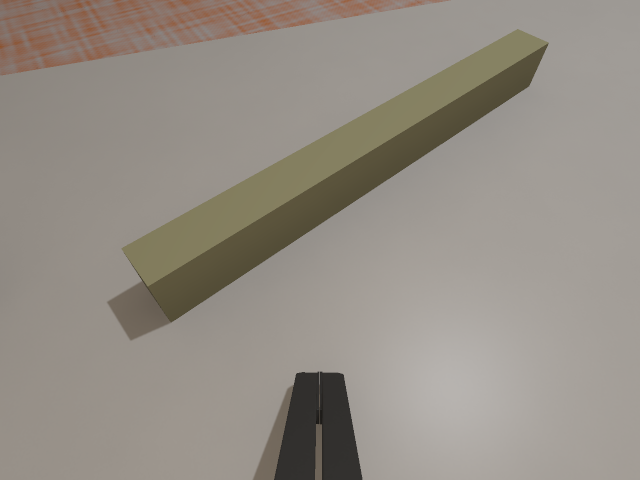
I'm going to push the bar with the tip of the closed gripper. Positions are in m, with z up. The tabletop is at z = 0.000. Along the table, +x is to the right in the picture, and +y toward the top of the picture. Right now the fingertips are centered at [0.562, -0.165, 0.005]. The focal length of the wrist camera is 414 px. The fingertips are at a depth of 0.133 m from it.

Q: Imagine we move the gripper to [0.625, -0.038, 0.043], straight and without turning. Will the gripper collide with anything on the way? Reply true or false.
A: false

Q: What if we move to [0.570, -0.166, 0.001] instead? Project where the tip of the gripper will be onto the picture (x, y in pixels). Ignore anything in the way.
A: [343, 385]
